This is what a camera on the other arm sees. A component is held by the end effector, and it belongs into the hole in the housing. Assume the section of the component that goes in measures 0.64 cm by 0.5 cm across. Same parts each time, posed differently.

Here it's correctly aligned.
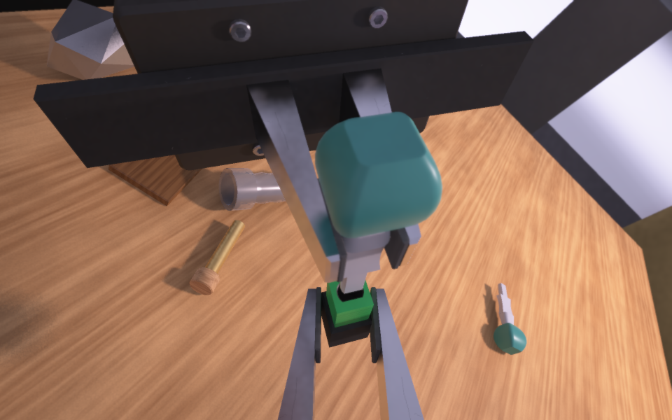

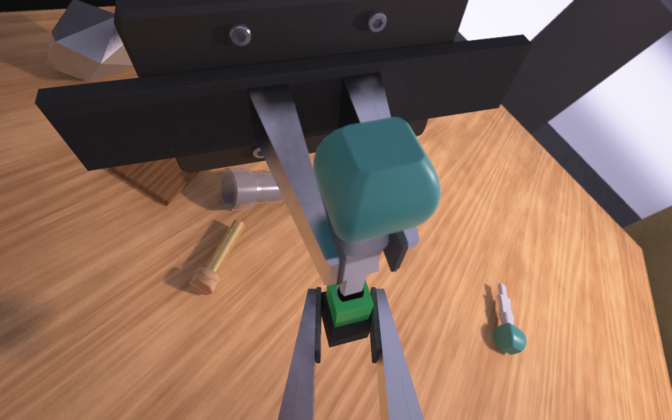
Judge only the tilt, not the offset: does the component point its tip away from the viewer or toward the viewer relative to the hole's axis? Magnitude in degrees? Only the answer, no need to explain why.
0°
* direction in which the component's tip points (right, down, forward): [-0.05, 0.56, 0.83]

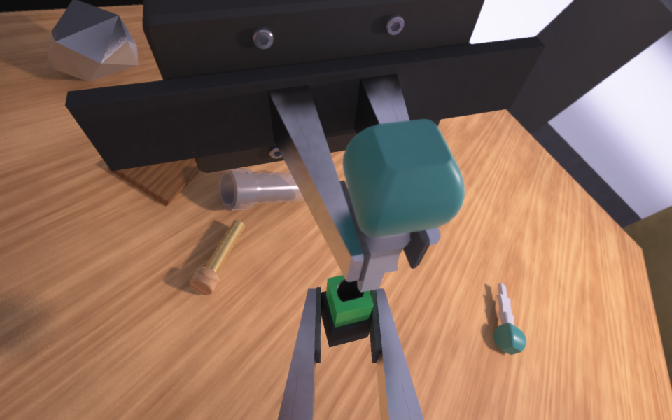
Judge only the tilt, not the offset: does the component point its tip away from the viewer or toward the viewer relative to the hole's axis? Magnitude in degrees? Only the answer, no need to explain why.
0°
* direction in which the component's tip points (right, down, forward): [-0.05, 0.56, 0.83]

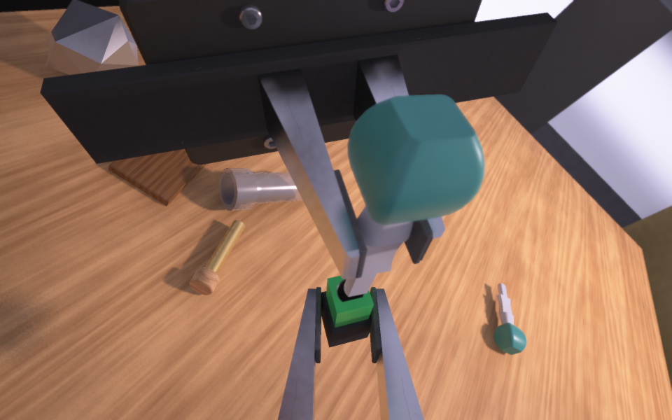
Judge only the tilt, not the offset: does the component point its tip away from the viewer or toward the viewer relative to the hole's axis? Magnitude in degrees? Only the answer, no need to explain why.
toward, 5°
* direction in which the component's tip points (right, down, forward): [-0.15, 0.61, 0.78]

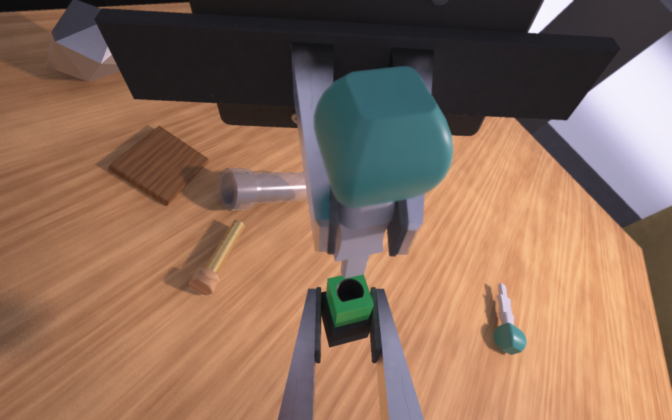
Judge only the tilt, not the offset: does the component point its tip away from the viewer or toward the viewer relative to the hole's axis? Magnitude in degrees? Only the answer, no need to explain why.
0°
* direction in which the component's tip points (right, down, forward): [-0.05, 0.56, 0.83]

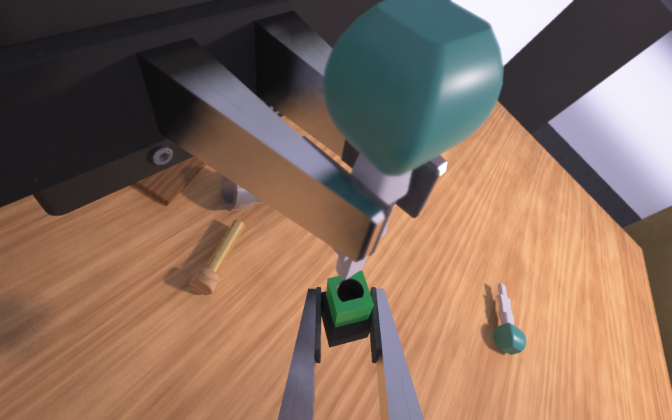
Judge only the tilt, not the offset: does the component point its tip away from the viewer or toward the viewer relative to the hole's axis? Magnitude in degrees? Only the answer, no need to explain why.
toward, 5°
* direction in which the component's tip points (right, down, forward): [-0.14, 0.62, 0.77]

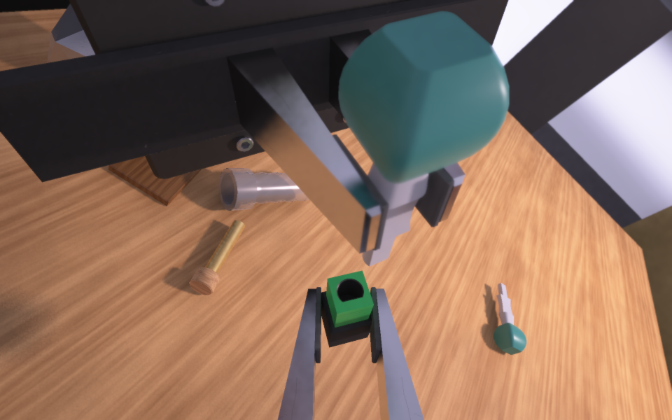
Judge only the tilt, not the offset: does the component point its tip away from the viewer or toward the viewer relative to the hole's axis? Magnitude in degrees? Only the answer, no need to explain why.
away, 1°
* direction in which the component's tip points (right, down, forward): [-0.04, 0.55, 0.83]
